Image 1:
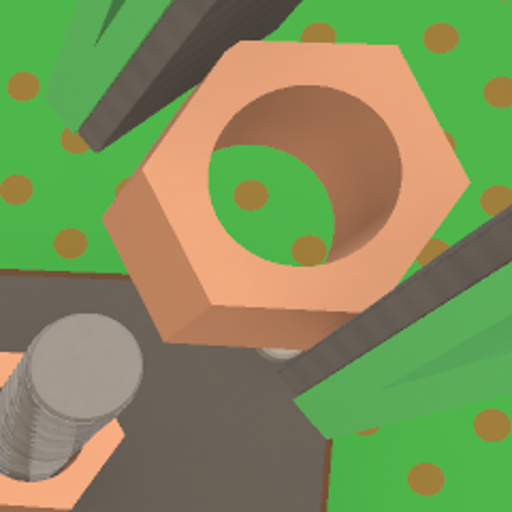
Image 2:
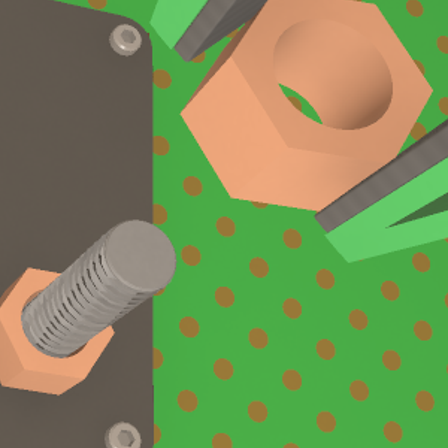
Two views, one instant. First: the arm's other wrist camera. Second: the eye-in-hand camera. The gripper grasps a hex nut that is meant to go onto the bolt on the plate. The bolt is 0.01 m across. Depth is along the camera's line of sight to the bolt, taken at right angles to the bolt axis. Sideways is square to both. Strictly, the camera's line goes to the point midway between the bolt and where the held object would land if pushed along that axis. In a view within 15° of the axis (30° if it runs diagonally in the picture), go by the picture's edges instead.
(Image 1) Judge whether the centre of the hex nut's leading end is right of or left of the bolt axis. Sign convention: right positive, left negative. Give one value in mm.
3.5
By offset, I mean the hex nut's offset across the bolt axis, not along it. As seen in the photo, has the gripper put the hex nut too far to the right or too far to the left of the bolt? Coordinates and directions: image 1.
It has put it too far to the right.
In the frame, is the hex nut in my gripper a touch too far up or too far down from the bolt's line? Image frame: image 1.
up
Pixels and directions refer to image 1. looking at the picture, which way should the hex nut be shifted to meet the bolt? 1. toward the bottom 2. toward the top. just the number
1
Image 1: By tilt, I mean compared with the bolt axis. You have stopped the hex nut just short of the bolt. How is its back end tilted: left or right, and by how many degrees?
Right, 3°
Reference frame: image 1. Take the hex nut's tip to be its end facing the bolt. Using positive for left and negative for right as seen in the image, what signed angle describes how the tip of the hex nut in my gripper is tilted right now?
3°
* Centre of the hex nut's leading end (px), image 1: [245, 226]
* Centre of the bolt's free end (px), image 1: [85, 366]
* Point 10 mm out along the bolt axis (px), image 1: [115, 331]
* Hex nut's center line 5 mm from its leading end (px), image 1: [278, 198]
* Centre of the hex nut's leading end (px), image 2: [272, 130]
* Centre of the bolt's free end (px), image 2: [142, 254]
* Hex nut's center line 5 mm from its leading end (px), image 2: [306, 98]
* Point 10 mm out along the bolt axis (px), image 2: [188, 216]
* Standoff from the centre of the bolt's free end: 28.8 mm
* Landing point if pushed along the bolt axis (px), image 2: [116, 259]
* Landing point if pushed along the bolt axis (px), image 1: [128, 352]
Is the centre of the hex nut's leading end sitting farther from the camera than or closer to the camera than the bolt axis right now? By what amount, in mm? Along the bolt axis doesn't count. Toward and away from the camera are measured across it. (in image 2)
3.4 mm closer
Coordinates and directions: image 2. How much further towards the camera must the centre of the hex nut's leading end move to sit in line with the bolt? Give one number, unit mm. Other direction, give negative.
-3.4
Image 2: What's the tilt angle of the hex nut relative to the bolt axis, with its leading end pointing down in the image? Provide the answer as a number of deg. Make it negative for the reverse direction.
3
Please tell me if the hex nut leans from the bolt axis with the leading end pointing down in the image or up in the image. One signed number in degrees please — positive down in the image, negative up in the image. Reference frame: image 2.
3
